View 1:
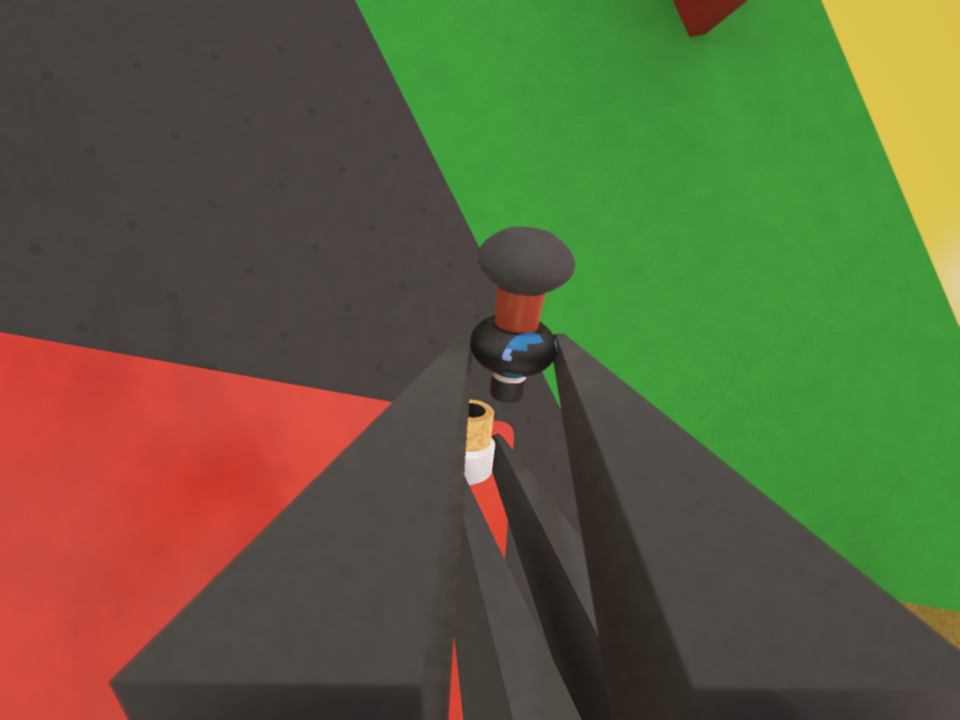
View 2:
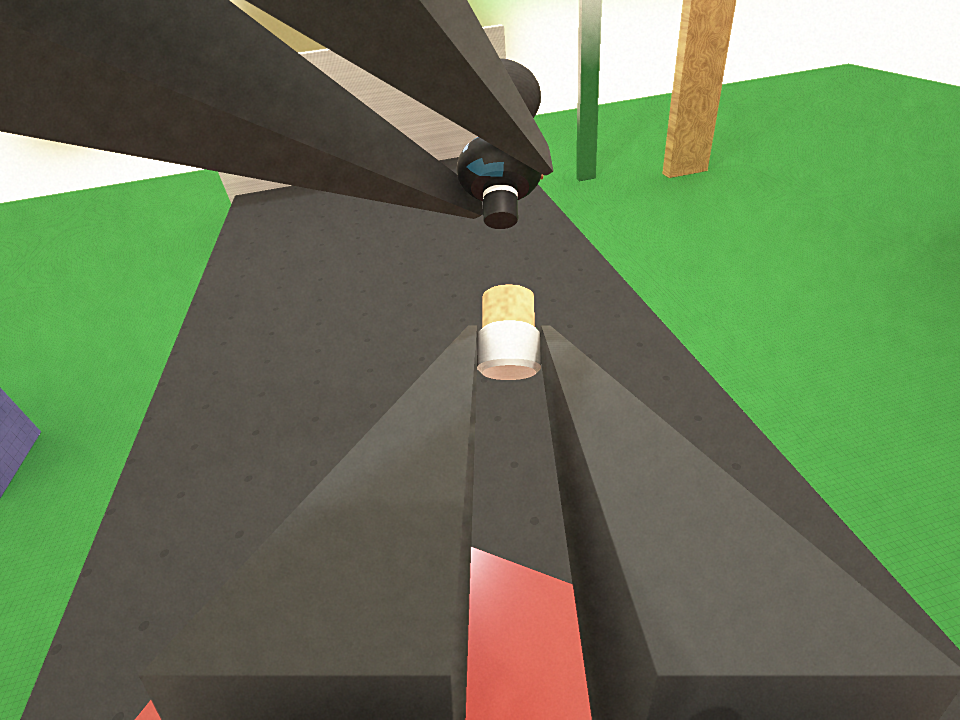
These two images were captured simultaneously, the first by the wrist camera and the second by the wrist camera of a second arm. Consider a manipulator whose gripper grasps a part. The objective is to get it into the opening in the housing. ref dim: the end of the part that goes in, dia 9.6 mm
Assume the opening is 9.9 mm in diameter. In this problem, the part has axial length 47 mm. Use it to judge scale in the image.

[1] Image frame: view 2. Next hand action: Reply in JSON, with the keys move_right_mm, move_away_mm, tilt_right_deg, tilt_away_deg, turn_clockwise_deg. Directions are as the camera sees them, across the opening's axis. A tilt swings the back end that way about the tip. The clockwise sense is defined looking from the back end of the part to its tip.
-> {"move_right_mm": 1.9, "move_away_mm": 17.5, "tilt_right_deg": 1, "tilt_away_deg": 3, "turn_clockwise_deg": 0}
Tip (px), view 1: (505, 394)
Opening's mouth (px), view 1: (471, 410)
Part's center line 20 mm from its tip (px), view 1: (515, 331)
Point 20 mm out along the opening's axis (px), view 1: (476, 353)
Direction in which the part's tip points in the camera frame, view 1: [-0.12, 0.90, 0.42]
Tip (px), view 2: (500, 220)
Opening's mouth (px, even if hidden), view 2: (508, 295)
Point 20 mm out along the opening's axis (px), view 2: (507, 236)
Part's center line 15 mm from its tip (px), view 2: (499, 173)
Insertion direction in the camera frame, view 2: [0.00, 0.95, -0.31]
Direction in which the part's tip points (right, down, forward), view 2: [0.01, 0.96, -0.27]
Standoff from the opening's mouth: 14.3 mm
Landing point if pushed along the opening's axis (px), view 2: (501, 267)
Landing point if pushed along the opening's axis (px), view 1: (500, 436)

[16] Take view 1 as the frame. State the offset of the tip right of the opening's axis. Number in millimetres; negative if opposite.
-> 10.1

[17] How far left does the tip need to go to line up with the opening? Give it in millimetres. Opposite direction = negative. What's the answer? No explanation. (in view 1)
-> 10.1
